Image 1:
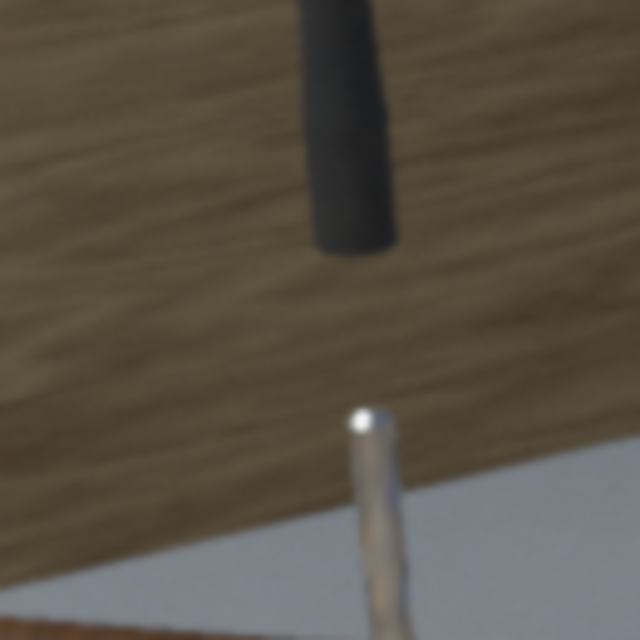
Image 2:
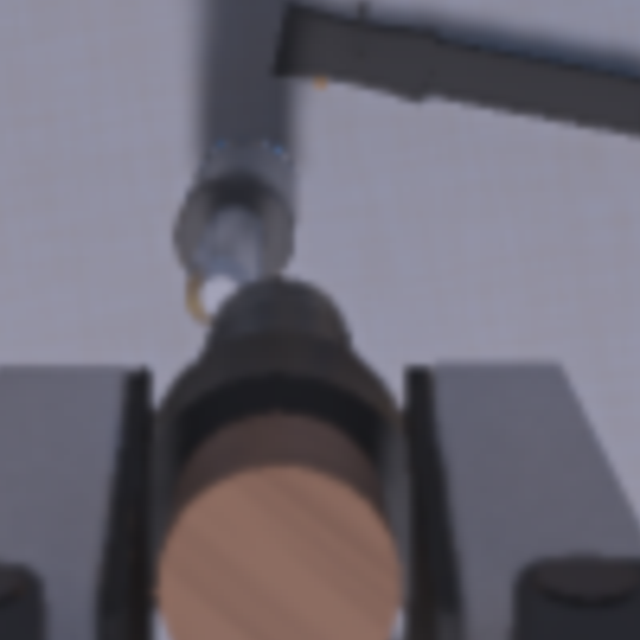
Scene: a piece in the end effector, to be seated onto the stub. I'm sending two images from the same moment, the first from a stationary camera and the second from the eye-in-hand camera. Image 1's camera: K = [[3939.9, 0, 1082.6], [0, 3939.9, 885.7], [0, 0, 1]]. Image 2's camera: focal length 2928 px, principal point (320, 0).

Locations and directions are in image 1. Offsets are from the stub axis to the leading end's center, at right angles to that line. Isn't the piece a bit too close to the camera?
Yes
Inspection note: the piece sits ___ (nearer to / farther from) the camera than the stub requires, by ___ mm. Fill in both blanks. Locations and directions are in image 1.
Nearer to, 5.3 mm
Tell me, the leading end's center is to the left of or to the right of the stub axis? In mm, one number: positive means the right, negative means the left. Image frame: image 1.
0.4
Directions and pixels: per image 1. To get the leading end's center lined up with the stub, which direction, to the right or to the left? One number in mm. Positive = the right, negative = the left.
-0.4
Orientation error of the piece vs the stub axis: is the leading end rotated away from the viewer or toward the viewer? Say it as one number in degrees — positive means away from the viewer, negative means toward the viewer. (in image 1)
0
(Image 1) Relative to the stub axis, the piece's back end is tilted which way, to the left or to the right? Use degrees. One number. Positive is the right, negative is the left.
0
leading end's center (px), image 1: (356, 245)
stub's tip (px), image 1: (369, 409)
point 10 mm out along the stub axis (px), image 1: (363, 341)
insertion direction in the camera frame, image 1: [0.02, 0.90, 0.43]
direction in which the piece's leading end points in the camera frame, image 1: [0.01, 0.90, 0.44]
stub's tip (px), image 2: (220, 296)
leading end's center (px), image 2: (278, 350)
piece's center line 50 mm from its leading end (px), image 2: (278, 461)
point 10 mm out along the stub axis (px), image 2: (217, 310)
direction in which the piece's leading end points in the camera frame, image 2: [-0.01, -0.02, 1.00]
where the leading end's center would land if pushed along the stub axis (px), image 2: (280, 309)
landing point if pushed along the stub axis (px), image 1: (373, 421)
